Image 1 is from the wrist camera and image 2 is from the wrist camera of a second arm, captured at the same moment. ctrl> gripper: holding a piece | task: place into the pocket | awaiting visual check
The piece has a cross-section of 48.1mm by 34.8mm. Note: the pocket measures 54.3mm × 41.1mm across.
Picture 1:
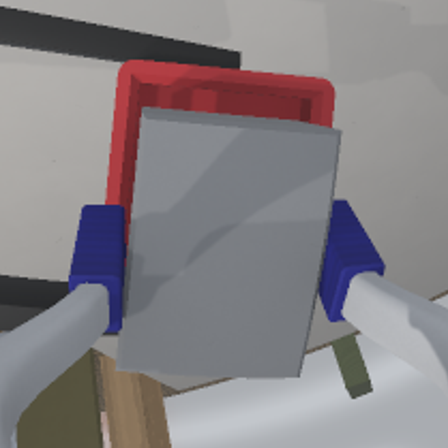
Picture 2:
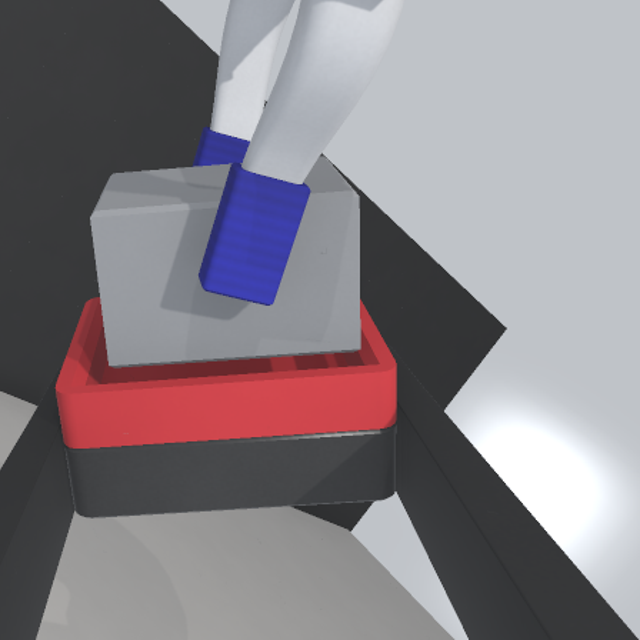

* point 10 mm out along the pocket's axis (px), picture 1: (223, 218)
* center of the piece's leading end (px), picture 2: (229, 326)
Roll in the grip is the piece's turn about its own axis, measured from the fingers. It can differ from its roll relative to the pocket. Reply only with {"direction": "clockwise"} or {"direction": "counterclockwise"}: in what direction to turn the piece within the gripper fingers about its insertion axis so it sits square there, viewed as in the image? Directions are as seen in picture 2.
{"direction": "counterclockwise"}
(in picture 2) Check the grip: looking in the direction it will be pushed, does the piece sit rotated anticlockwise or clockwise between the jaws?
It sits rotated clockwise between the jaws.
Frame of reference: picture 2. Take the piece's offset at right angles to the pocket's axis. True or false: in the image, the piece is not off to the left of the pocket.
True
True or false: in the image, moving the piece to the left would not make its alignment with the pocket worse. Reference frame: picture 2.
True
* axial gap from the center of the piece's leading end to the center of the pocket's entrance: 1 mm
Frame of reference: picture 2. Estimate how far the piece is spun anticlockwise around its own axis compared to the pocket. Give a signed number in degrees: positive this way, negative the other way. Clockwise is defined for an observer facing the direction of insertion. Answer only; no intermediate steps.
0.0
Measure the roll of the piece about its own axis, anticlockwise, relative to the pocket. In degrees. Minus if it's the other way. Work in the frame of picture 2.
0.0
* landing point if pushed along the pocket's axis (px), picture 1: (207, 216)
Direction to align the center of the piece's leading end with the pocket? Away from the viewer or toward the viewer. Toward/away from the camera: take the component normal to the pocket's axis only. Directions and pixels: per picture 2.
away
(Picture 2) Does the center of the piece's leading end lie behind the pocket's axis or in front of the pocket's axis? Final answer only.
in front
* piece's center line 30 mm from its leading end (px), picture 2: (220, 188)
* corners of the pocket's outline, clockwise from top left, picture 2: (105, 303), (330, 285), (366, 360), (82, 381)
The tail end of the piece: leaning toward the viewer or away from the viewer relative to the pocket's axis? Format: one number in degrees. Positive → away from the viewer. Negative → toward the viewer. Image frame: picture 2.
0.0
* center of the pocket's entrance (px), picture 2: (219, 328)
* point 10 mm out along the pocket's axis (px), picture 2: (216, 285)
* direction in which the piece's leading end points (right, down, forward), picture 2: [0.09, 0.94, 0.33]
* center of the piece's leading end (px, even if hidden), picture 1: (208, 217)
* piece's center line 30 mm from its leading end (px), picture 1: (228, 258)
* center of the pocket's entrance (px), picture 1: (216, 207)
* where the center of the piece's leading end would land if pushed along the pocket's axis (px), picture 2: (230, 331)
